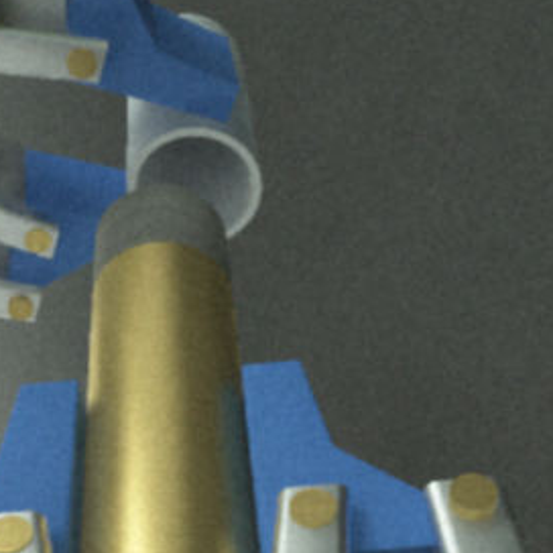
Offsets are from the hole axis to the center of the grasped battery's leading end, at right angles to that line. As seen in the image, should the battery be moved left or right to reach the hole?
Right
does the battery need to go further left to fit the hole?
no
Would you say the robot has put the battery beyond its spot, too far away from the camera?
No
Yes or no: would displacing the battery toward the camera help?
No
